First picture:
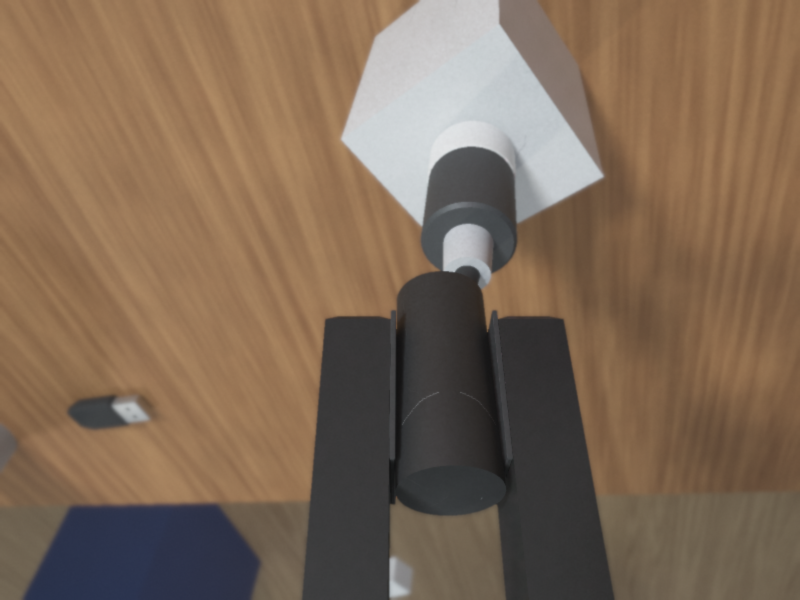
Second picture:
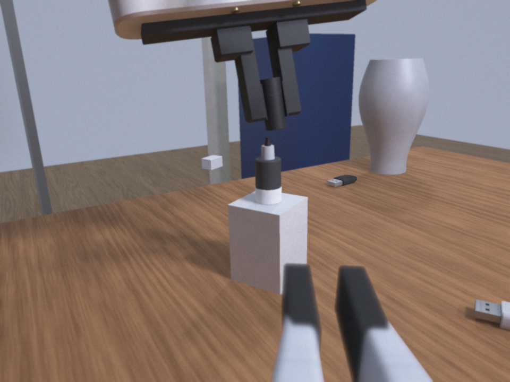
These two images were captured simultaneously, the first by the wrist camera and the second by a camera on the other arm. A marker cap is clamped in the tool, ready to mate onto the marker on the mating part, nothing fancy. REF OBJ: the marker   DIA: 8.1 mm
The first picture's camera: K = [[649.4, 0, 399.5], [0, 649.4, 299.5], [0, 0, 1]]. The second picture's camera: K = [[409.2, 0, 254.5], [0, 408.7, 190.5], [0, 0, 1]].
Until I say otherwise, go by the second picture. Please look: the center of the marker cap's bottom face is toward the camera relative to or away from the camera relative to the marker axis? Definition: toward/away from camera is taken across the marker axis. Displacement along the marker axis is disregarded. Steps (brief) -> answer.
The second picture: leading end at (275,128), marker at (267,137)
The first picture: leading end at (439,300), marker at (466,298)
Let g be the gap along the axis, d the offset away from the second picture's camera, and s the offset to the right in the second picture
s ≈ 4.9 mm
In the second picture it looks 4.6 mm out along the axis: 0.98 g + 0.18 d = 4.6
In the first picture it looks 0.4 mm out along the axis: 0.68 g + 0.68 d - 0.28 s = 0.4
Solving: g = 5.2 mm, d = -2.6 mm
Answer: Toward

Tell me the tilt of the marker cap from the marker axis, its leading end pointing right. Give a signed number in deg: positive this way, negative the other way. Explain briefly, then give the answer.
Leading end at (275,128)
20 mm back along its center line: (271,93)
If it were straight, that would be at (275,93)
The difference has a component of 4.3 px left
At about 1.77 px/mm, that's 4.3 / 1.77 = 2.4 mm
Its tail end leans asin(2.4 / 20) = 7° that way, so its leading end points right
Answer: 7

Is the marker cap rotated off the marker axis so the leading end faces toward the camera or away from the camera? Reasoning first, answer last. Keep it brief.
If it were straight, the marker cap would be seen about 81° from end-on
It's seen about 83° from end-on
Its tail end leans 83 - 81 = 2° away from the camera, so its leading end points toward the camera
Answer: Toward
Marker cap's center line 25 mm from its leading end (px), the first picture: (448,463)
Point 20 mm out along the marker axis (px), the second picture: (267,102)
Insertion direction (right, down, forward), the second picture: [0.02, 0.95, 0.30]
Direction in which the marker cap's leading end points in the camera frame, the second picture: [0.15, 0.95, 0.26]
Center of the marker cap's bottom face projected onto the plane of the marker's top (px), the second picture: (275,137)
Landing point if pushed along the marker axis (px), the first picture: (441,275)

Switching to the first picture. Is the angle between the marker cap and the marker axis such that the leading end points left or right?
Left
